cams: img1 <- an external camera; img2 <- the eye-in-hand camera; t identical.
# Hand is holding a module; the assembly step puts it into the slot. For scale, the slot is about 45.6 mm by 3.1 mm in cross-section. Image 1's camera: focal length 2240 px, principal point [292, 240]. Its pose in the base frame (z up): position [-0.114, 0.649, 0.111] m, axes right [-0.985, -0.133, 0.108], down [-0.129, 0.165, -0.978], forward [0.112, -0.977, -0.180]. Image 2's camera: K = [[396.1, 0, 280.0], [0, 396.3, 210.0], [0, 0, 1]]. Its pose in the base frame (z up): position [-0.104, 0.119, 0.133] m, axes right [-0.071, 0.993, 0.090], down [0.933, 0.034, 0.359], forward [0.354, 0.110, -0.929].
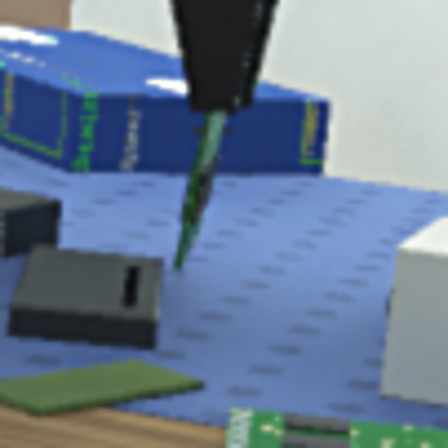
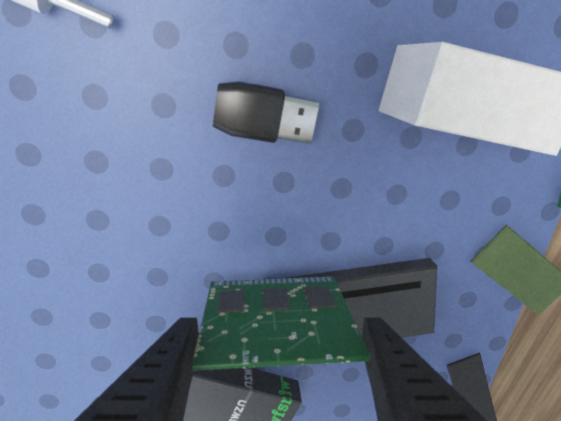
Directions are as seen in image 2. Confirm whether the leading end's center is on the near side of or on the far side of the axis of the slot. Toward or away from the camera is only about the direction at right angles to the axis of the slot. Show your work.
Image 2: leading end at [273, 280], slot at [362, 292]
Image 1: leading end at [186, 253], slot at [131, 286]
Let g be the gap along the axis, d the offset away from image 2's camera, and s the offset to the right in image 2
s ≈ -29.9 mm
In image 2 it looks -17.2 mm out along the axis: 0.6 g + 0.79 d + 0.13 s = -17.2
In image 1 it looks 8.9 mm out along the axis: 0.98 g - 0.04 d - 0.2 s = 8.9
Solving: g = 2.2 mm, d = -18.5 mm
Final answer: Near side

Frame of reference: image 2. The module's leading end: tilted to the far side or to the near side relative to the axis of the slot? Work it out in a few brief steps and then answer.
If it were straight, the module would be seen about 31° from end-on
It's seen about 26° from end-on
Its tail end leans 31 - 26 = 5° to the near side, so its leading end points to the far side
Final answer: Far side

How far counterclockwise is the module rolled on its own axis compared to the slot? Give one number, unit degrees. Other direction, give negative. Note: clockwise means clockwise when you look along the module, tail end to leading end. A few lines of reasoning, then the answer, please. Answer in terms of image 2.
Across its leading end, its midline runs from [212, 283] to [332, 278]
Matched to the slot, that would run from [212, 288] to [332, 272]
So it's rolled about 6° clockwise
Final answer: -6
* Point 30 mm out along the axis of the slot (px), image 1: [144, 153]
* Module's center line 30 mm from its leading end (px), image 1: [211, 131]
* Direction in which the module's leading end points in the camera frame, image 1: [-0.21, 0.96, 0.16]
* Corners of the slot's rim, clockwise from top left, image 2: [302, 297], [421, 280], [420, 287], [303, 304]
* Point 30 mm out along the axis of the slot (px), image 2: [389, 346]
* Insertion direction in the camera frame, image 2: [-0.09, -0.36, 0.93]
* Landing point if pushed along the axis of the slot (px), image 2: [272, 277]
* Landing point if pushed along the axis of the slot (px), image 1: [185, 262]

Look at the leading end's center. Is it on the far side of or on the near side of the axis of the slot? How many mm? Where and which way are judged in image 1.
Far side, 33.1 mm
